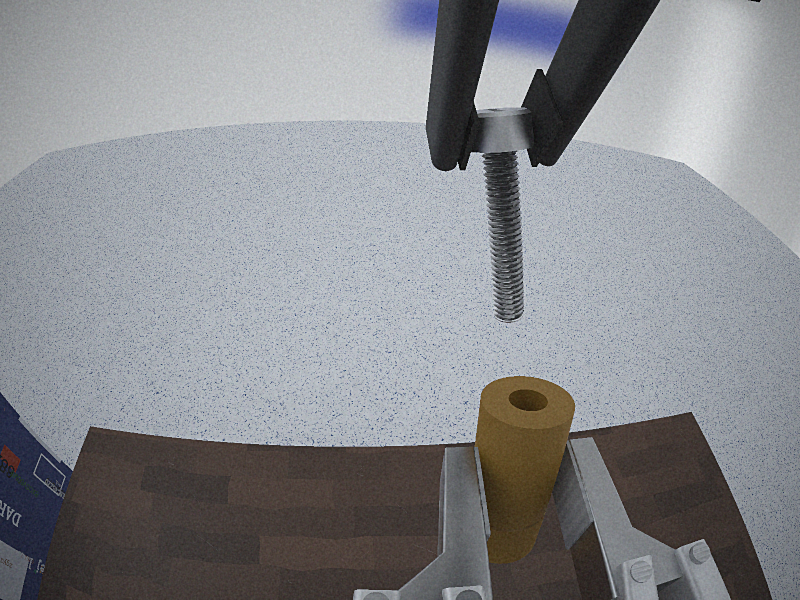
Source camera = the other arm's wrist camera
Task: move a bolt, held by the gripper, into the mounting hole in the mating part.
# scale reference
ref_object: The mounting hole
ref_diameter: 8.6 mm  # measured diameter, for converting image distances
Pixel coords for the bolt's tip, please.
[508, 315]

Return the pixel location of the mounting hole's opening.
[528, 399]

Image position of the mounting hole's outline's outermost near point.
[527, 410]

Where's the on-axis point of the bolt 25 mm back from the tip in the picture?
[504, 222]

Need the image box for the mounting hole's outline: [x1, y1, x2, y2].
[508, 389, 547, 411]

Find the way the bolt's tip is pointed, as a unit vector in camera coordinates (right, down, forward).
[0.16, 0.86, 0.48]

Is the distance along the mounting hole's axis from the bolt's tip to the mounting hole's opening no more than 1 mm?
no

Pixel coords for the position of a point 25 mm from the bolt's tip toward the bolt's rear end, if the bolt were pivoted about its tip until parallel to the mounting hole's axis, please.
[516, 217]

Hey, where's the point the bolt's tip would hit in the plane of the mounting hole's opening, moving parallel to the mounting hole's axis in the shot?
[504, 350]

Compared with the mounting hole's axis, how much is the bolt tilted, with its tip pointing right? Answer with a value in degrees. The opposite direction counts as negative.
+5

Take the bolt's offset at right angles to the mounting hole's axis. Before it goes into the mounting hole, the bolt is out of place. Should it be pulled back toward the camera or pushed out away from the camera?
Pulled back

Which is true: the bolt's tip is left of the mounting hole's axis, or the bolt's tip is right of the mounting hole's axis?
left

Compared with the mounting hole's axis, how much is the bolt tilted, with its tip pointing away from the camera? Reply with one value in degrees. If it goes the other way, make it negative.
+12

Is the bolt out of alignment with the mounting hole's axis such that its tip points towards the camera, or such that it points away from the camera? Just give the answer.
away

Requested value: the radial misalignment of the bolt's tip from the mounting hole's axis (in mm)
23.9

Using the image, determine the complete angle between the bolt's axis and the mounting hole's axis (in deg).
13
